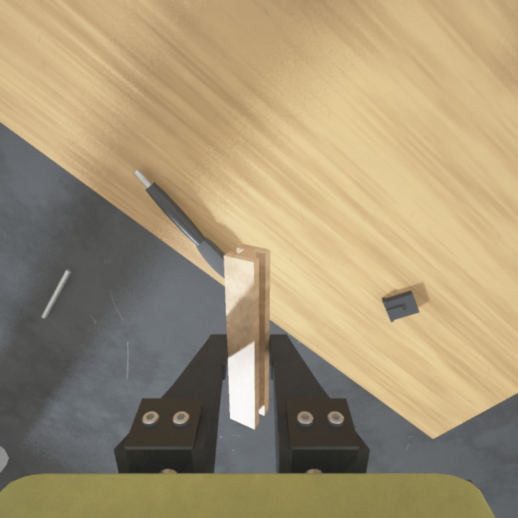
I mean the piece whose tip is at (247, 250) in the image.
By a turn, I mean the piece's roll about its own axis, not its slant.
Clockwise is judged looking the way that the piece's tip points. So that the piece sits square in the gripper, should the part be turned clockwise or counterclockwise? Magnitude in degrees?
29° clockwise
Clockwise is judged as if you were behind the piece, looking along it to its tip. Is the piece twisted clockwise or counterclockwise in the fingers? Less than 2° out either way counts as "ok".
Counterclockwise
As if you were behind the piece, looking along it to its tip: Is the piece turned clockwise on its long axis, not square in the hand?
No
